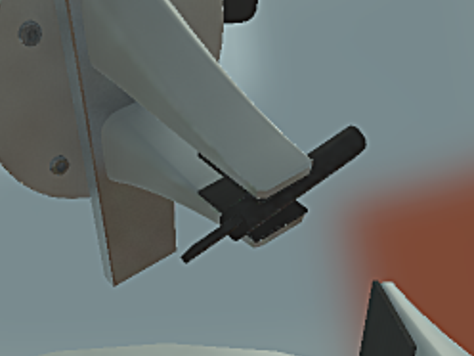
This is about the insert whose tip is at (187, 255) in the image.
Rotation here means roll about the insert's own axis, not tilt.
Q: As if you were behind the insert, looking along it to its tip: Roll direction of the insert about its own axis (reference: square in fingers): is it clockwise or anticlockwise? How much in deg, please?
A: anticlockwise, 31 degrees
